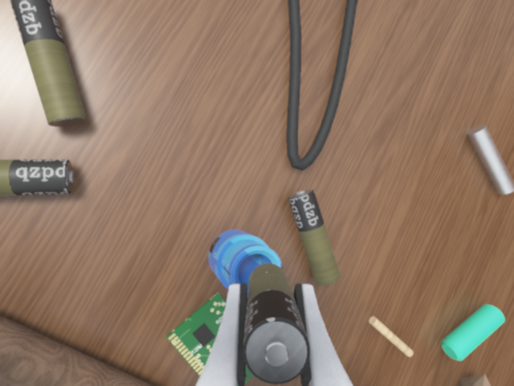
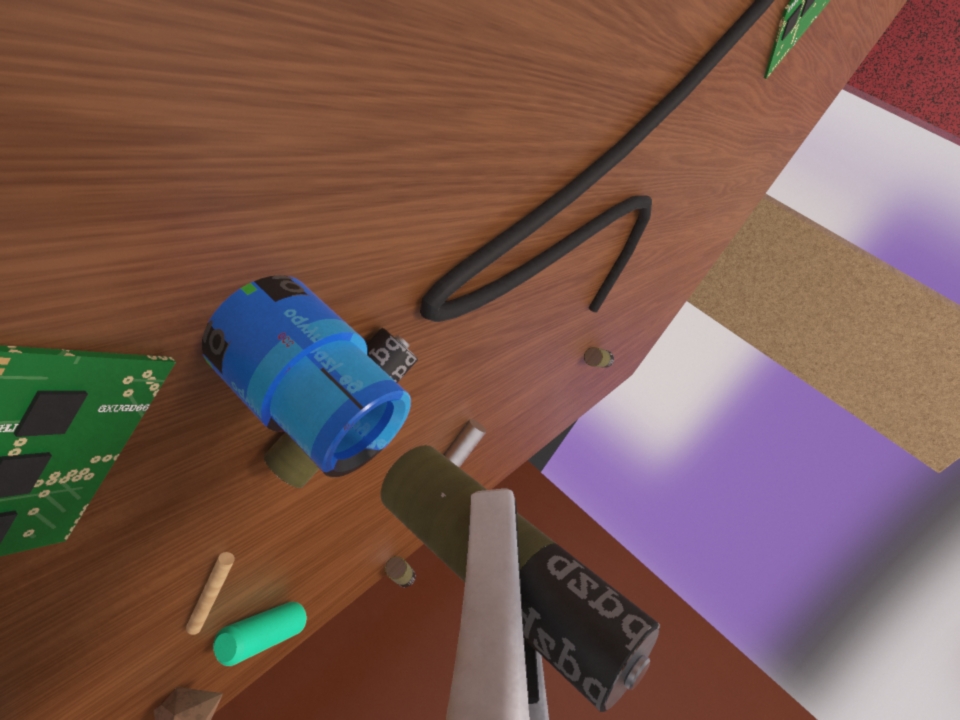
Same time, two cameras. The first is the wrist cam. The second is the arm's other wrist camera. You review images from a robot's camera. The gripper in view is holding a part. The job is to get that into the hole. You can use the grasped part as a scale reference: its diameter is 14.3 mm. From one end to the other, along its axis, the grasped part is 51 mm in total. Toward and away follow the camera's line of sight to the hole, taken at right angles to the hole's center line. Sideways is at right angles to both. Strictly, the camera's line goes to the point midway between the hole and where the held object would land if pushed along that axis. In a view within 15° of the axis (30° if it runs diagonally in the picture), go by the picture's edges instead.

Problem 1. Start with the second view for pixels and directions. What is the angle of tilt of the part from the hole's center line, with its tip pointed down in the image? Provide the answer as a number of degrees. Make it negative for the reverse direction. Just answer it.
+3

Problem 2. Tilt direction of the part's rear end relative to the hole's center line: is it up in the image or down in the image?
up

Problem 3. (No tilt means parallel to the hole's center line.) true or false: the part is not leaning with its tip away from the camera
false

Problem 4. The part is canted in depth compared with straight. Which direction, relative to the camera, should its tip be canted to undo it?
Toward the camera
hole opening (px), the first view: [257, 273]
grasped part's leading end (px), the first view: [268, 282]
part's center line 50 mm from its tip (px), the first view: [276, 351]
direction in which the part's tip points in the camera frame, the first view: [0.00, -0.01, 1.00]
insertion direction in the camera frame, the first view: [-0.33, -0.01, 0.95]
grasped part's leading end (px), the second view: [409, 476]
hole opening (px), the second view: [370, 435]
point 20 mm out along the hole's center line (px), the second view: [440, 505]
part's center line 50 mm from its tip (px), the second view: [633, 668]
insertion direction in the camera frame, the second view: [-0.72, -0.61, 0.33]
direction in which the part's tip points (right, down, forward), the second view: [-0.70, -0.41, 0.59]
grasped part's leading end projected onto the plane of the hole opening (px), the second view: [369, 436]
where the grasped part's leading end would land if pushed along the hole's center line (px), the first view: [257, 274]
